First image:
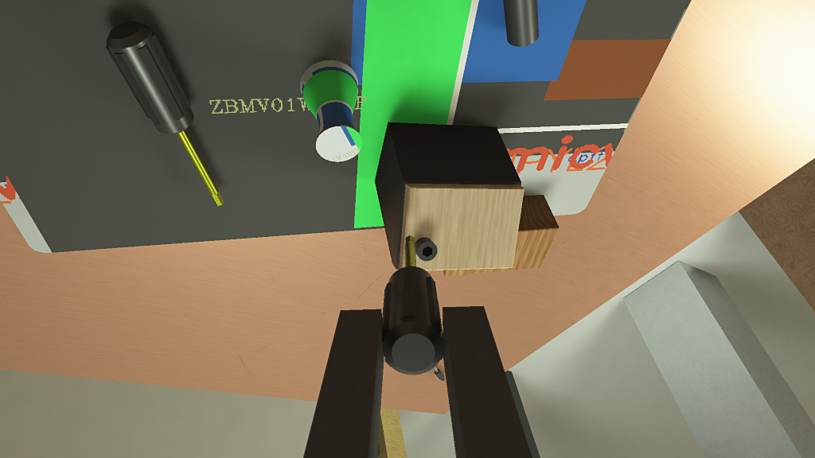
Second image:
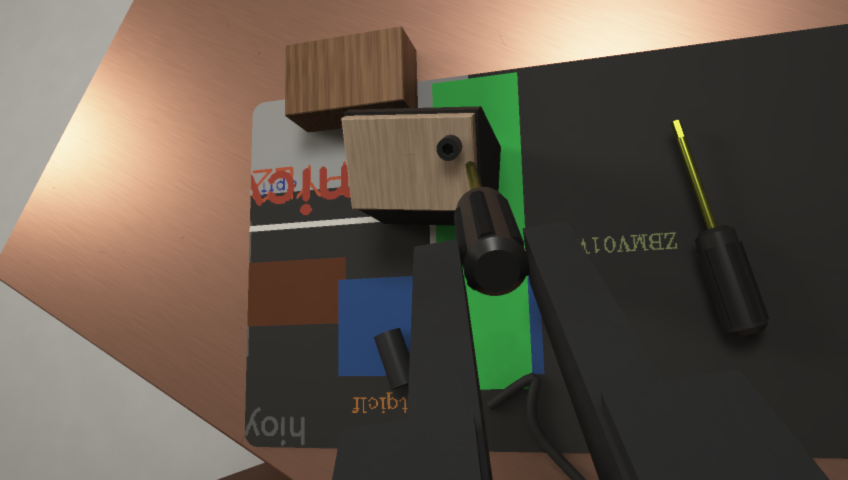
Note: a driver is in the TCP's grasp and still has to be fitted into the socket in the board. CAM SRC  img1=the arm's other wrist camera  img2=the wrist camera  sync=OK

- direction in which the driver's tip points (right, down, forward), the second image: [0.00, -0.38, 0.93]
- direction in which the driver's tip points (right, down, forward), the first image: [0.00, -0.29, 0.96]
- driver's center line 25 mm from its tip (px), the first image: [410, 255]
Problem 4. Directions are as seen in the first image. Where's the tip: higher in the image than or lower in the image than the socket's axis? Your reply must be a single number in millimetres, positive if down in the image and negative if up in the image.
-8.4
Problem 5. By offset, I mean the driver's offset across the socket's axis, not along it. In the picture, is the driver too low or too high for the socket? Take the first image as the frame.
It's too high in the picture.
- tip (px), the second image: [470, 165]
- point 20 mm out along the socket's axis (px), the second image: [437, 160]
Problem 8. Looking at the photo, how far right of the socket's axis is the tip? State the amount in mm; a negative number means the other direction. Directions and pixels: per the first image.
-10.4
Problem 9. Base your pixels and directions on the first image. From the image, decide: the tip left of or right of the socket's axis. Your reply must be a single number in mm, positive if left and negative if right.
10.4
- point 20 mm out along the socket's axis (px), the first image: [439, 265]
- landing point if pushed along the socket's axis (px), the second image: [471, 164]
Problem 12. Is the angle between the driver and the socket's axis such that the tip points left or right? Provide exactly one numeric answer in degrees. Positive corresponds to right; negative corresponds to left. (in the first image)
15
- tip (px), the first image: [409, 239]
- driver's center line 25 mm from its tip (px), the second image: [474, 181]
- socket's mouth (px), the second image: [447, 149]
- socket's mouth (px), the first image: [427, 251]
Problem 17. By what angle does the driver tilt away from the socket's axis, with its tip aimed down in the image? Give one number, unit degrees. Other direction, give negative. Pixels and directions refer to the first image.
2
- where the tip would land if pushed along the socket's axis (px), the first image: [408, 238]
